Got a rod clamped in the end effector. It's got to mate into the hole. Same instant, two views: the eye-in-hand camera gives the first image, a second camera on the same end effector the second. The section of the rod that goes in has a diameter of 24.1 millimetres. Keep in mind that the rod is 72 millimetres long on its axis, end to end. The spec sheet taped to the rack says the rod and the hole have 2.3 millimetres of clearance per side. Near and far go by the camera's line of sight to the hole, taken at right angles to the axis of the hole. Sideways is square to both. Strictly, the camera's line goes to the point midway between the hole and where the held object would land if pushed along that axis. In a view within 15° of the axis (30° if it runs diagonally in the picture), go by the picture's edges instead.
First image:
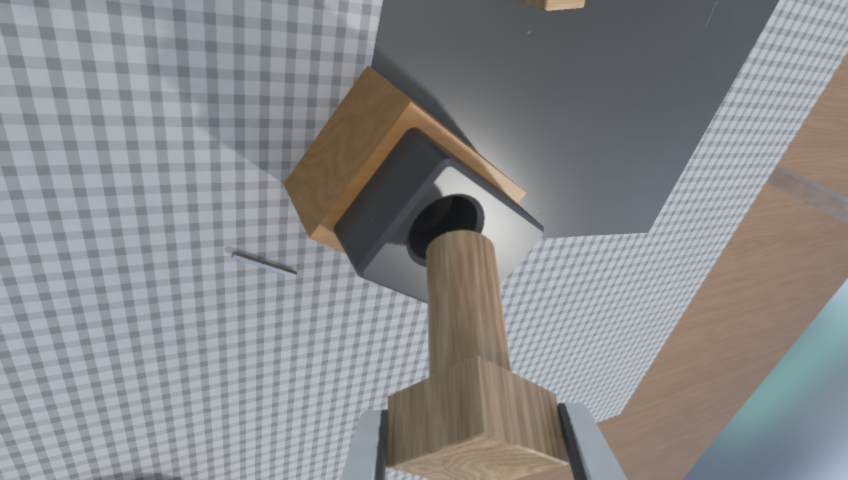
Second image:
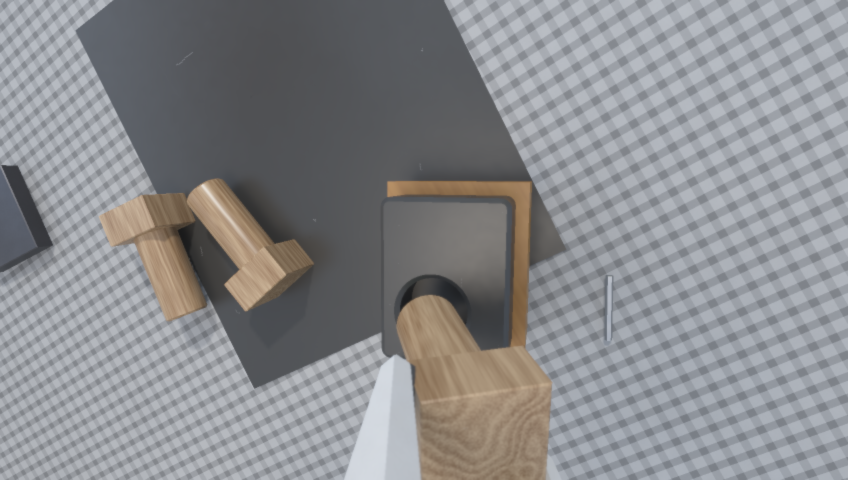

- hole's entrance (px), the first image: (446, 232)
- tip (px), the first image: (460, 250)
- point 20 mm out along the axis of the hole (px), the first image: (473, 264)
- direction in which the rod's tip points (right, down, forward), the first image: [-0.01, -0.76, 0.65]
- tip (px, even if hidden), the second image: (426, 322)
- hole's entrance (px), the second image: (432, 313)
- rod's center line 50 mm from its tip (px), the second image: (462, 398)
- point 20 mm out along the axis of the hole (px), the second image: (420, 327)
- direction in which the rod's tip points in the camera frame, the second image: [-0.21, -0.29, 0.94]
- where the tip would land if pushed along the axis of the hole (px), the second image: (433, 314)
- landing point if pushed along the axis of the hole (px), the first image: (445, 232)
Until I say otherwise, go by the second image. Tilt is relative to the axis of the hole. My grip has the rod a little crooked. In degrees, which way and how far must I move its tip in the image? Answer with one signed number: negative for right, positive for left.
-25°
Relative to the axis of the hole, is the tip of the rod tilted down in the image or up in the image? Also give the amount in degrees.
up, 10°
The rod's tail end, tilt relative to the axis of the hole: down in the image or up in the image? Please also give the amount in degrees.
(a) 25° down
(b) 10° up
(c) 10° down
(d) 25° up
c
